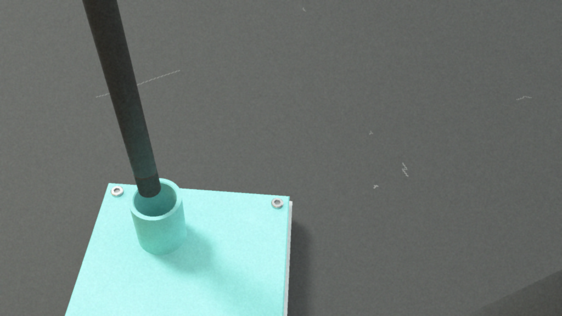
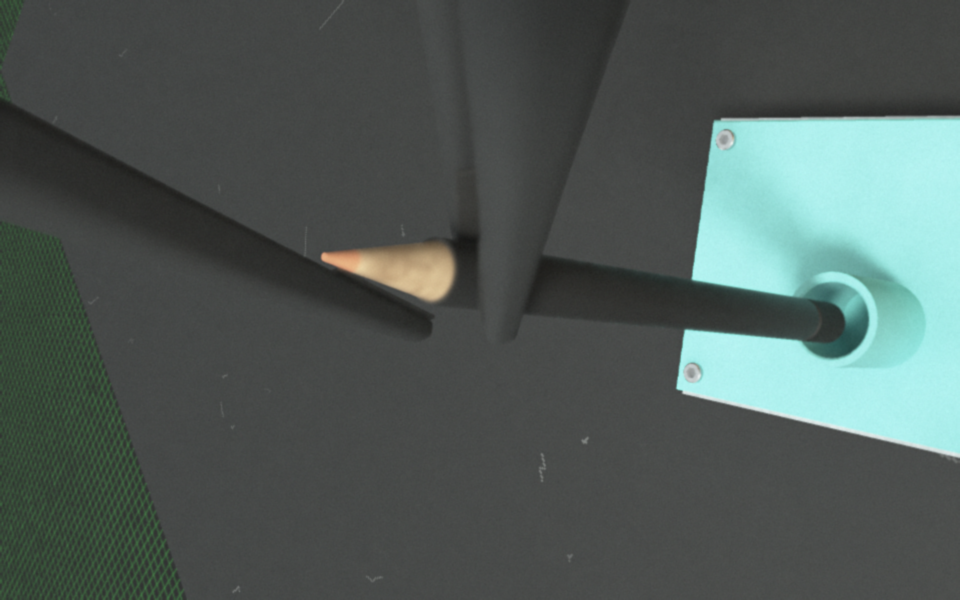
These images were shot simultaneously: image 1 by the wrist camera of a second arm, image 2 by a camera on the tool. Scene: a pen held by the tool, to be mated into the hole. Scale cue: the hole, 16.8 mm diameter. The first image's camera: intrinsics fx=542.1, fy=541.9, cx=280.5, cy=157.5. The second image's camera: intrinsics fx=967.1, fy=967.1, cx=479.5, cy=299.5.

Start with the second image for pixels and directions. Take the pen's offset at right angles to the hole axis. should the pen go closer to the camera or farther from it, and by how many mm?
farther from the camera, 1.6 mm
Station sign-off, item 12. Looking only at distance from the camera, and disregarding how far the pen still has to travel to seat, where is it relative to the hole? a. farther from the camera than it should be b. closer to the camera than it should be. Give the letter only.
b
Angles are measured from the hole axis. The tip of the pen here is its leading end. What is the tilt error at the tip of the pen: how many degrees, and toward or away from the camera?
2° away from the camera
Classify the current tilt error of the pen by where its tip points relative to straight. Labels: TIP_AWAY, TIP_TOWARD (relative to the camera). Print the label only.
TIP_AWAY
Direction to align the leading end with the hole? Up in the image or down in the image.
Up
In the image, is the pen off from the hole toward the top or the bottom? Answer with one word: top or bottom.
bottom
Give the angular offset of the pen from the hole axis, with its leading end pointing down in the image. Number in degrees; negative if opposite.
1
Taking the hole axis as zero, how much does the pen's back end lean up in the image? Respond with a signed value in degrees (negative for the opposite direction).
1
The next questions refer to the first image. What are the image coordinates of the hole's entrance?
[155, 198]
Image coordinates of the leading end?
[150, 190]
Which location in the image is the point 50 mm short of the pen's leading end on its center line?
[125, 97]
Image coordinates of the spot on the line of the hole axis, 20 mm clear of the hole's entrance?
[148, 166]
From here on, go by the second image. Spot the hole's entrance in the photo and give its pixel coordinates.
[829, 319]
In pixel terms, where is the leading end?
[827, 322]
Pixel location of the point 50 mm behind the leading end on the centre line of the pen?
[702, 306]
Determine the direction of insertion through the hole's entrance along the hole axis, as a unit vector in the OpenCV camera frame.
[0.72, 0.06, 0.69]
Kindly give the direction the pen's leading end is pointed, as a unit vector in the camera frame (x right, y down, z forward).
[0.70, 0.07, 0.71]
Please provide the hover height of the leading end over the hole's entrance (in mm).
4.4 mm
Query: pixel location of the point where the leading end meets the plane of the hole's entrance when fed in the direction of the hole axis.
[836, 323]
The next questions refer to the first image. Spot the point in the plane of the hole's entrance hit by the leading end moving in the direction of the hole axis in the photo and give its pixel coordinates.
[151, 196]
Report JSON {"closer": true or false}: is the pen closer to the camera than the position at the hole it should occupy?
{"closer": false}
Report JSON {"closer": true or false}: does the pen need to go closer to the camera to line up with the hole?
{"closer": true}
